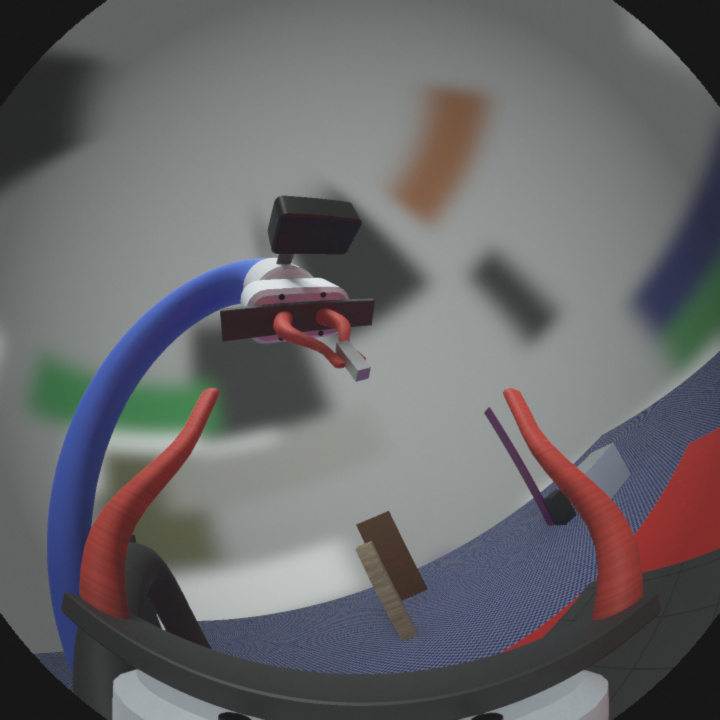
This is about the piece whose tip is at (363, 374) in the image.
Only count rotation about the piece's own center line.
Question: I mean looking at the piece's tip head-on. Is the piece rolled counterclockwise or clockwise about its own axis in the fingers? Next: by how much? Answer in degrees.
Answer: counterclockwise, 4 deg
